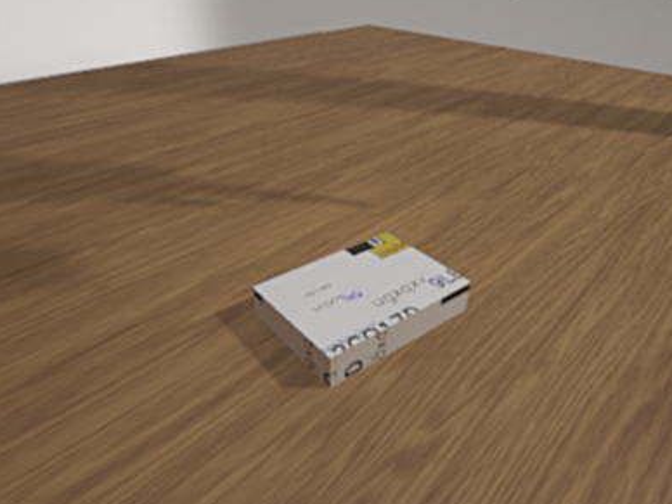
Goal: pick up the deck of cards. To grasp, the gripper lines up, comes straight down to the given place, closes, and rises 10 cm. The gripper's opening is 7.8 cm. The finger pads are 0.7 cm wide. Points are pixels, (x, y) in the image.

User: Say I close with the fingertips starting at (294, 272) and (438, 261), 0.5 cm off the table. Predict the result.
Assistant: It slips out as the fingers close.
